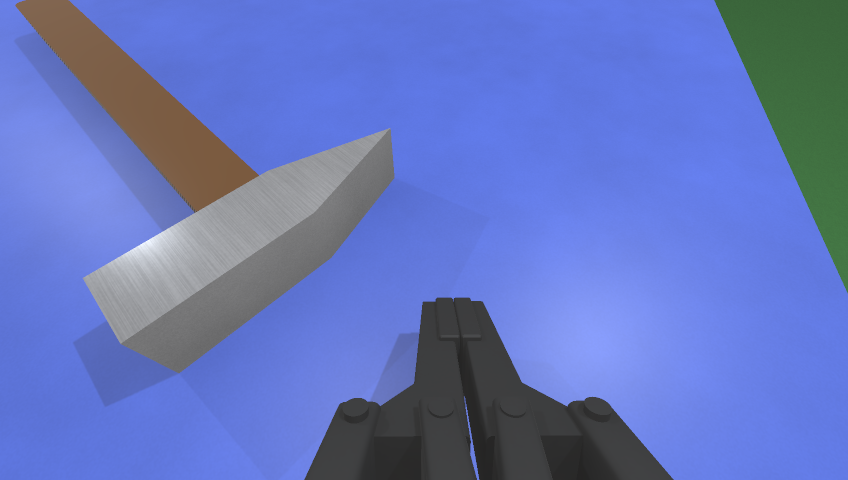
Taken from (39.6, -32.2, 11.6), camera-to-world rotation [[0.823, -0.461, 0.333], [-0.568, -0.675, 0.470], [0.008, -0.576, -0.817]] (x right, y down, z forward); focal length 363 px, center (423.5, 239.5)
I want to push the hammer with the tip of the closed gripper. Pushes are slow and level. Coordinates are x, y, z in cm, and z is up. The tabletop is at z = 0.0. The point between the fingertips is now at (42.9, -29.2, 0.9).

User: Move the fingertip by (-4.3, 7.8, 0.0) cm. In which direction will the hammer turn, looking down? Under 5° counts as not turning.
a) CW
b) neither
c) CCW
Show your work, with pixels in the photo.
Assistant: The push goes from (452, 323) to (235, 222).
In the photo, it goes mostly left.
The center of mass is at (235, 217). Projected to the push's height, it's at (240, 224).
The push's line passes through the center of mass.
Pushing left, through the center of mass, slides it with almost no turn.
Answer: b
